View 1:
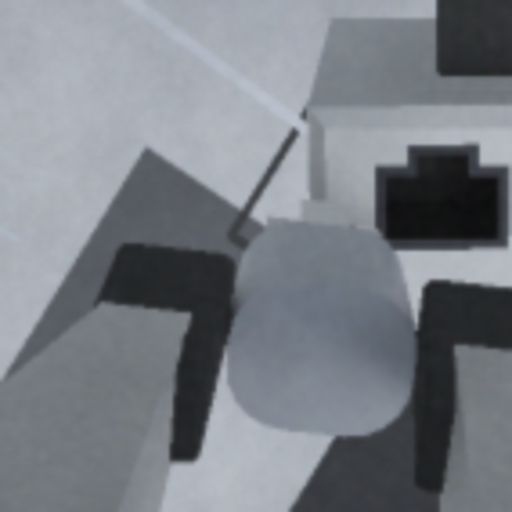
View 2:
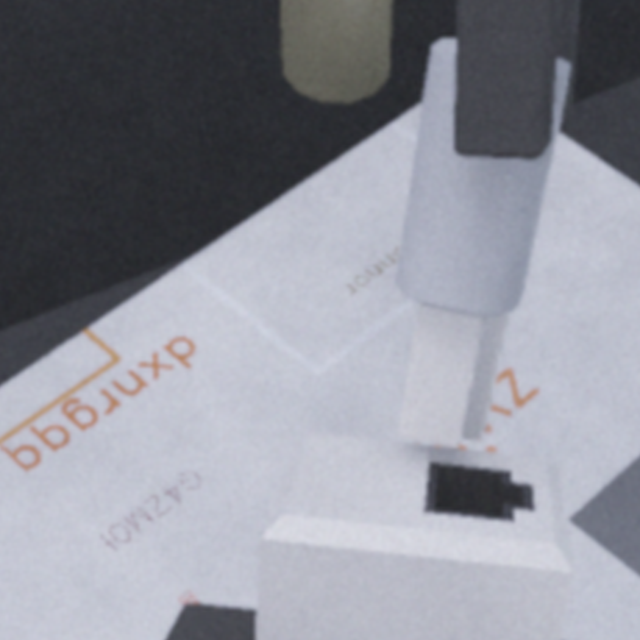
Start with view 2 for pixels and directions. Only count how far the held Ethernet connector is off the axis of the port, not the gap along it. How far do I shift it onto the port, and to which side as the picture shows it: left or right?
4 mm to the right
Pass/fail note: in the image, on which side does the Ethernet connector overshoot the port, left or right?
Left
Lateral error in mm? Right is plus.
-4 mm
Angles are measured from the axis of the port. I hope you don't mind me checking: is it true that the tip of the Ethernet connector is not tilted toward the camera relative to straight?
Yes
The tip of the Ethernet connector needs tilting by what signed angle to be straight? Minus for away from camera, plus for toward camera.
+3°
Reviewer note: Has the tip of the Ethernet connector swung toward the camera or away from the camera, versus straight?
The tip has swung 3° away from the camera.
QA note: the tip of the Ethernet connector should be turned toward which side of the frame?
Right
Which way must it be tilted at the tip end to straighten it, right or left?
right
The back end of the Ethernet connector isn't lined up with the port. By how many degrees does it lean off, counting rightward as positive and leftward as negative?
+4°
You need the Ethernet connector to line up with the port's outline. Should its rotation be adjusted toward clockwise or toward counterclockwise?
It should be adjusted toward counterclockwise.
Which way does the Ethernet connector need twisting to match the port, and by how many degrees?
Counterclockwise, 7°
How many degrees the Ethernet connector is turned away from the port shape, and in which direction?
7° clockwise
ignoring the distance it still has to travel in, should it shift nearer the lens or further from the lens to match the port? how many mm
nearer the lens, 13 mm
